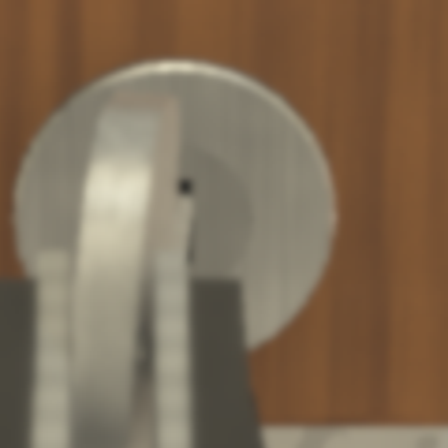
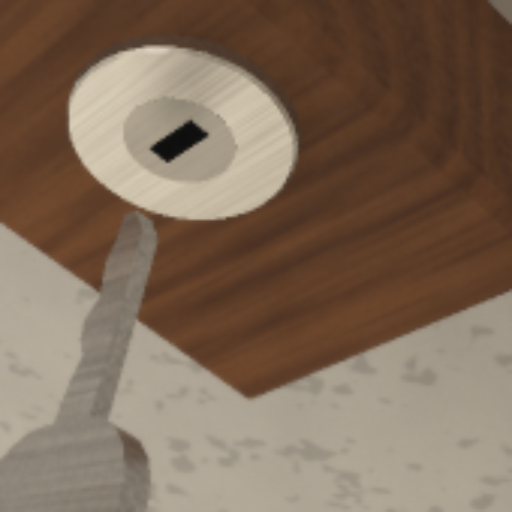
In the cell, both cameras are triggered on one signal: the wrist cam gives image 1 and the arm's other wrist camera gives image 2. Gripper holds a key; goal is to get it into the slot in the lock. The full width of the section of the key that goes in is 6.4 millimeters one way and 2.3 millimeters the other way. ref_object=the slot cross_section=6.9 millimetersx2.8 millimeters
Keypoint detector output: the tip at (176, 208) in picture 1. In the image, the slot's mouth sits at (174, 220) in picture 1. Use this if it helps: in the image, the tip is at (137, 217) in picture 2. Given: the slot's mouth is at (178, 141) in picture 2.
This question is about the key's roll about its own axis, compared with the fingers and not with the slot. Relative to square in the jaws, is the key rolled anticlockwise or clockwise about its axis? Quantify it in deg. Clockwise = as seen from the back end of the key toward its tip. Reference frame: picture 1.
clockwise, 4°

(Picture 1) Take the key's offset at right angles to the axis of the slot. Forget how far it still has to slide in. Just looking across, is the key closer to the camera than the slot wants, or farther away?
closer

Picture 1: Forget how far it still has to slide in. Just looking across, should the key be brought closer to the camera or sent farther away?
farther away

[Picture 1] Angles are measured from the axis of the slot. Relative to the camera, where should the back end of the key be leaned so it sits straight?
Away from the camera

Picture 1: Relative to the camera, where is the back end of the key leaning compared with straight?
Toward the camera

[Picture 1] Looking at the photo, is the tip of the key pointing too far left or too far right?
It's pointing too far right.

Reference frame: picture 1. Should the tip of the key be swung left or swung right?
It should be swung left.
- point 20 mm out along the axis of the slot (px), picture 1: (184, 311)
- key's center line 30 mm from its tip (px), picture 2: (63, 476)
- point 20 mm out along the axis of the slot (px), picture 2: (135, 284)
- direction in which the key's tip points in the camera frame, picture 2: [0.27, -0.90, 0.34]
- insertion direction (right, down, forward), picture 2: [0.27, -0.81, 0.51]
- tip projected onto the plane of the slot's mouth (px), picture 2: (156, 157)
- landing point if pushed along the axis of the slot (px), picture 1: (173, 173)
